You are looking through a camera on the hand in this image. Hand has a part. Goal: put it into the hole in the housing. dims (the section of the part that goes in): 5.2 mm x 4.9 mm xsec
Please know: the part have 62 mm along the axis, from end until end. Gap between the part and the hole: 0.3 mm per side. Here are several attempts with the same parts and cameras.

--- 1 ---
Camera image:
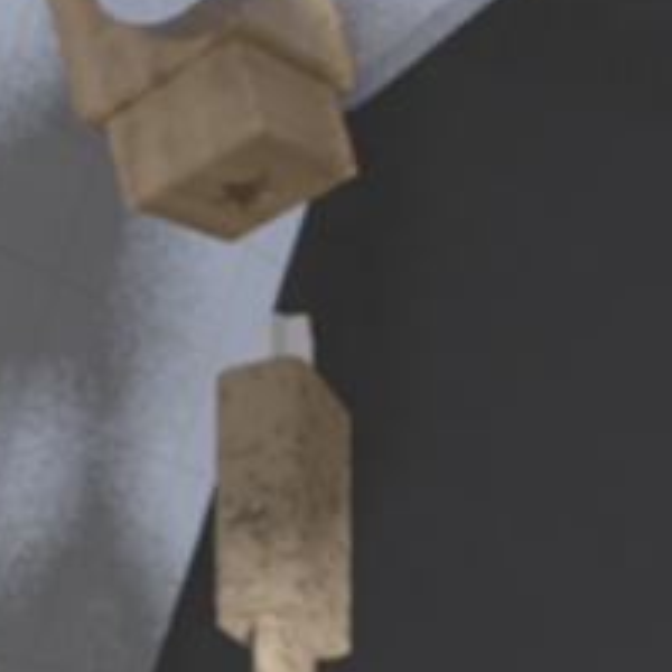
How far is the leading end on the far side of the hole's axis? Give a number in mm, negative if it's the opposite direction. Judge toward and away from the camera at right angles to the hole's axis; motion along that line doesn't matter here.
-1.3

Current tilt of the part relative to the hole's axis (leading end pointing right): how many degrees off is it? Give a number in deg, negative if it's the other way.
12.8

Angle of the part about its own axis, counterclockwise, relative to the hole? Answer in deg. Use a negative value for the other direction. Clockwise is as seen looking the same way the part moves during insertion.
-12.3

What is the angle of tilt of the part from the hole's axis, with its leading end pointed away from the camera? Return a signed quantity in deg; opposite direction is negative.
16.5

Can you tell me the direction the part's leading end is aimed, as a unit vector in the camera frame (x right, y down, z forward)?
[-0.01, -0.94, 0.34]

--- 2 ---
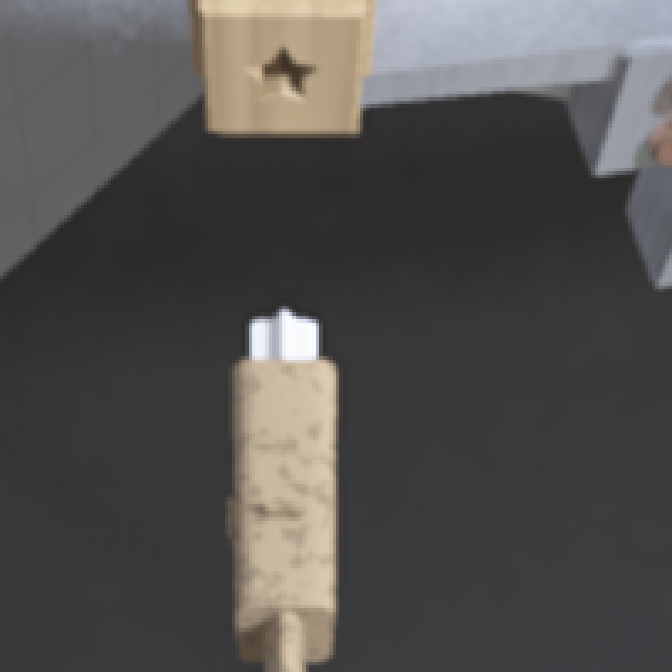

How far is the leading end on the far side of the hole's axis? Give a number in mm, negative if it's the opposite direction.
0.0

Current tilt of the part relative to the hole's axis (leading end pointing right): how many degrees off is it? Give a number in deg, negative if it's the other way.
0.0

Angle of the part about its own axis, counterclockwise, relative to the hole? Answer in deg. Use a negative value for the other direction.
0.0

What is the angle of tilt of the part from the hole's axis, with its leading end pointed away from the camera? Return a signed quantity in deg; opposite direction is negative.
0.0

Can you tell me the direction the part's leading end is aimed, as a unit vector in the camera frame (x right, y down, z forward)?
[-0.01, -0.94, 0.34]

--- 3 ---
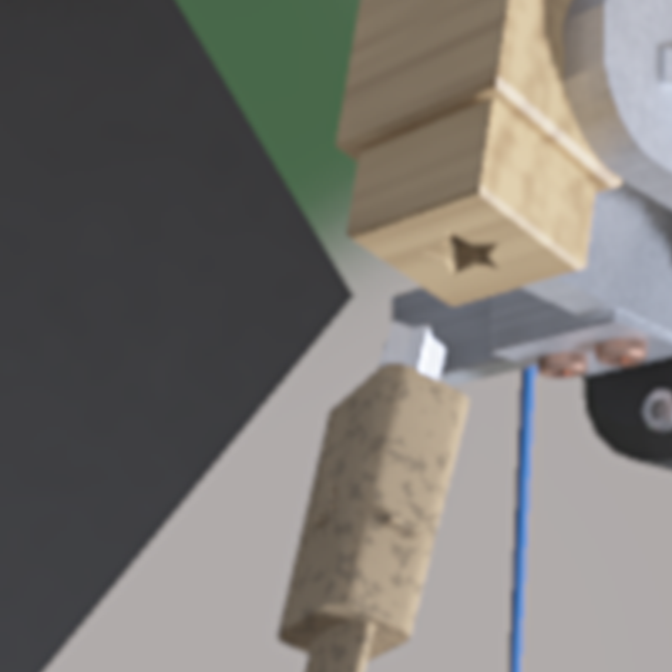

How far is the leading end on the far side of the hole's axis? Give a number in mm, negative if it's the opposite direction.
-0.8

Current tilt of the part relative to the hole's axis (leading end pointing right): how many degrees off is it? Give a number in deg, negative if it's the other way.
4.0

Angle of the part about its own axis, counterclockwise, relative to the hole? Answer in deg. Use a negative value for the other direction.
19.8

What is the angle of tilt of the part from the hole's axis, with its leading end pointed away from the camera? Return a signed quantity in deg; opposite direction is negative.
9.6

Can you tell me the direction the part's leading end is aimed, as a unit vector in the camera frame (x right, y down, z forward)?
[0.23, -0.91, 0.34]

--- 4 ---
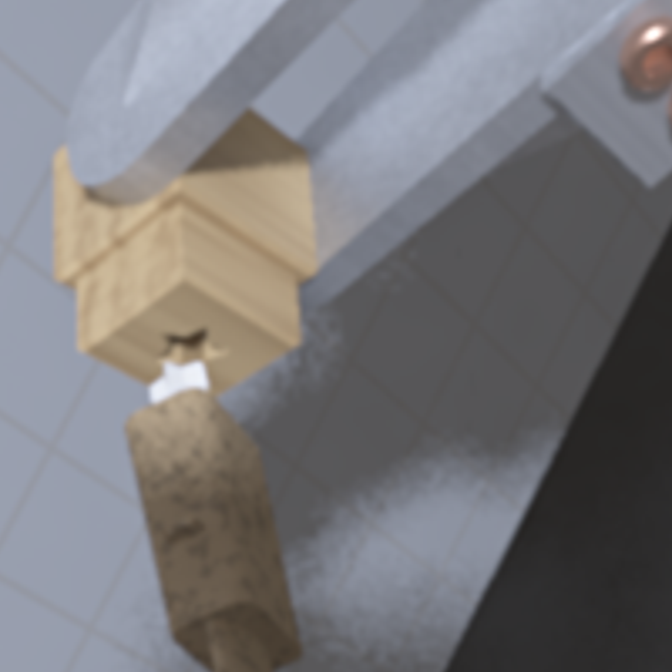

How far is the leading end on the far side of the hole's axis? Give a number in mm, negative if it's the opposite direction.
-4.3

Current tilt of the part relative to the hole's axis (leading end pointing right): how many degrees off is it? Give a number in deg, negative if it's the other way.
-7.7

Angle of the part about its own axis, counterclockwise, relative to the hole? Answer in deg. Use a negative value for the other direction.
-18.8

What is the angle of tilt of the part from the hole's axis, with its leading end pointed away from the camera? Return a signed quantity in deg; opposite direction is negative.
7.1

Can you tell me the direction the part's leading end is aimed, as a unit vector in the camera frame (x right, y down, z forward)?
[-0.21, -0.85, 0.48]

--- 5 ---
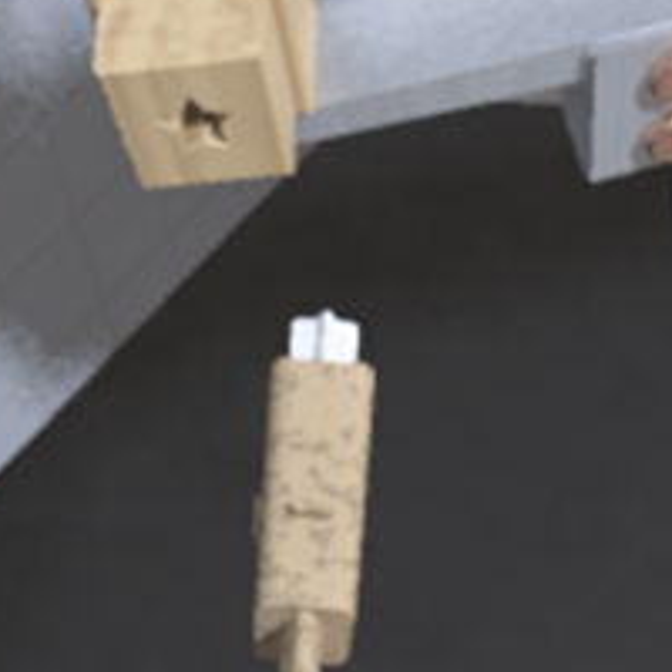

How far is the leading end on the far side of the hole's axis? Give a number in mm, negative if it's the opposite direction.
1.3

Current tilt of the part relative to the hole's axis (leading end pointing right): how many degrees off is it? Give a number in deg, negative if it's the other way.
2.9

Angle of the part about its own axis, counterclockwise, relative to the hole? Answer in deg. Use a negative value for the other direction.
-12.0

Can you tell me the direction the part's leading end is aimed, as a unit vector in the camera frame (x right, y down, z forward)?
[0.07, -0.94, 0.34]

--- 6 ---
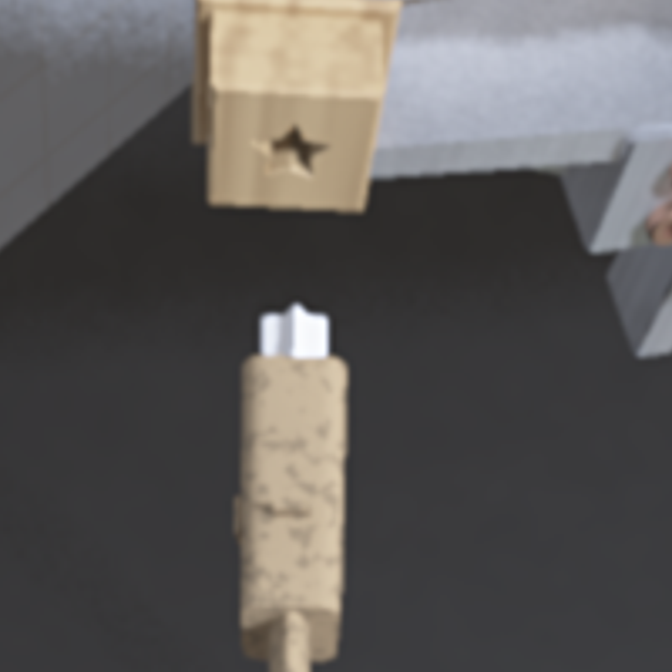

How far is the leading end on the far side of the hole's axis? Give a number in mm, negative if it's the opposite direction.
0.0

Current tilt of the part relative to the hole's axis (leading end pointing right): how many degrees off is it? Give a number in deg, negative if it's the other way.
1.2

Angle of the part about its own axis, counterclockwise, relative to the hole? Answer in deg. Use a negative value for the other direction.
3.6

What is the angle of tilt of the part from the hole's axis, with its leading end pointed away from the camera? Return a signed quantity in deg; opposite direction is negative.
-1.2

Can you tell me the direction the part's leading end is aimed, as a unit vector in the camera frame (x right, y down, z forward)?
[0.01, -0.95, 0.33]

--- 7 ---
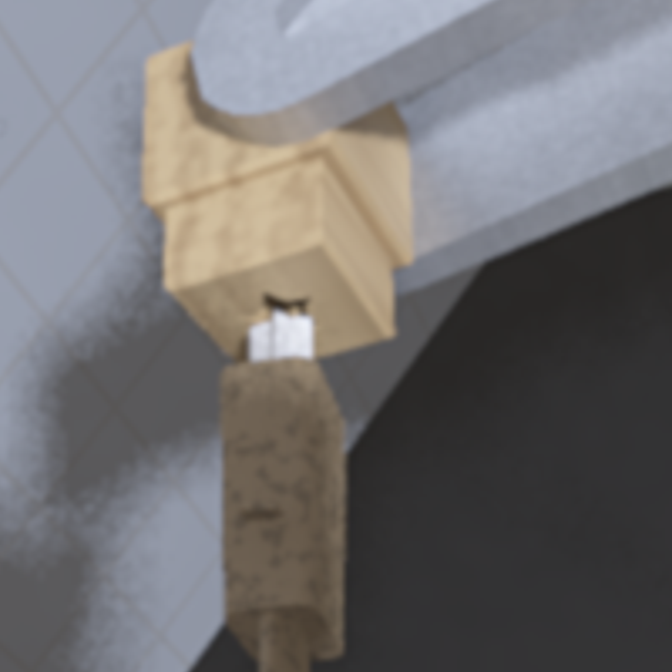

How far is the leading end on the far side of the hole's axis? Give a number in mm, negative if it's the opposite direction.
-0.2

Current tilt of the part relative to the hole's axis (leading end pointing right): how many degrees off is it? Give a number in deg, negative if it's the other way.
0.0

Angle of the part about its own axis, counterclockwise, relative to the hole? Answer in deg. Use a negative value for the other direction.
-10.7

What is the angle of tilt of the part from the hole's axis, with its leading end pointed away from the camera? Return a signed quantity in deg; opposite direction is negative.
0.0

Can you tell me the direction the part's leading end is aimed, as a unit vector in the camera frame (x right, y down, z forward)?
[-0.01, -0.94, 0.34]

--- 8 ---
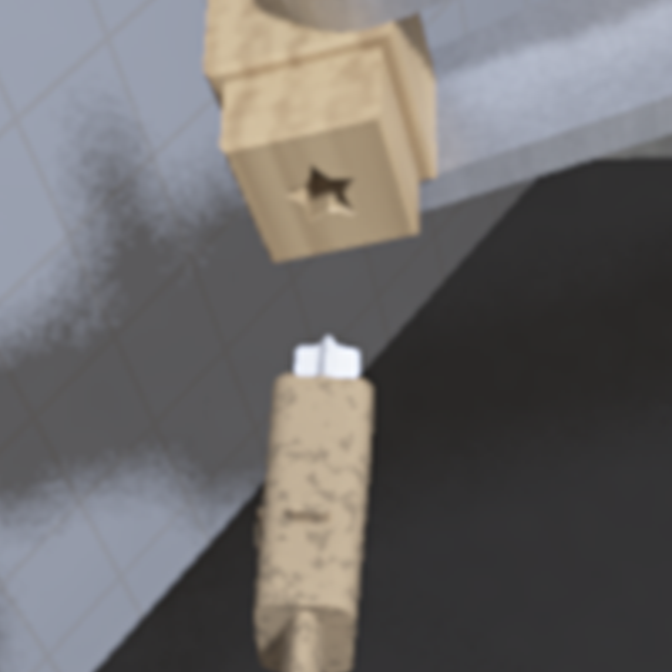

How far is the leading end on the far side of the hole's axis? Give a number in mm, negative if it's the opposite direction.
2.0

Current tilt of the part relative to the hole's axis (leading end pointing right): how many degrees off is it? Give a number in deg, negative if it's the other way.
2.9

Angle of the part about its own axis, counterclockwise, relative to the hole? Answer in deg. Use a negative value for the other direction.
-15.8

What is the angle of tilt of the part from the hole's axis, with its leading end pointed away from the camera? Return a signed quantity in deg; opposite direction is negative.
0.3

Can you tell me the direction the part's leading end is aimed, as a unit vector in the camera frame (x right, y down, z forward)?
[0.07, -0.90, 0.44]
